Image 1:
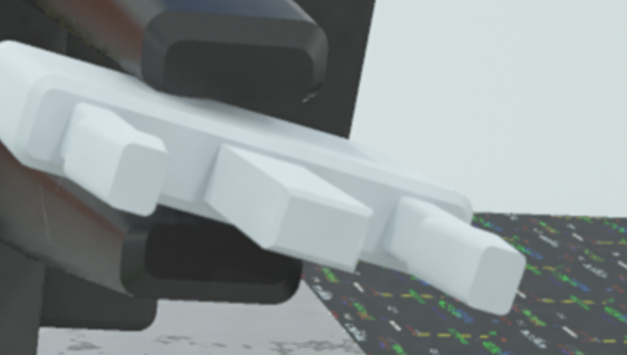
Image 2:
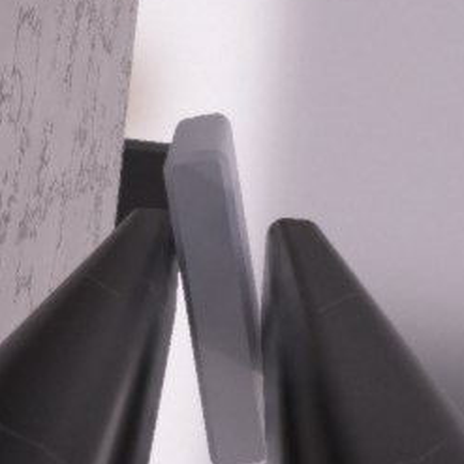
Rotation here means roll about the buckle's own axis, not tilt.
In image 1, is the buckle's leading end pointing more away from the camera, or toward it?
toward
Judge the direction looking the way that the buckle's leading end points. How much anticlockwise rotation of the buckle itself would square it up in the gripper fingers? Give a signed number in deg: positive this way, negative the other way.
-12
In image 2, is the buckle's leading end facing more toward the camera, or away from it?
away
